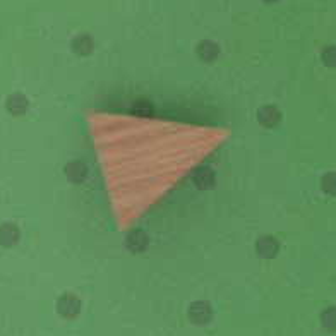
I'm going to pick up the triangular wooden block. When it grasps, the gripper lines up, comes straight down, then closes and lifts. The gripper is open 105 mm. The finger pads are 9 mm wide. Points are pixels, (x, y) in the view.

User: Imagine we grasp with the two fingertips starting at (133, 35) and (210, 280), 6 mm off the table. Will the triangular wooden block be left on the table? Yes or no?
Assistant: No
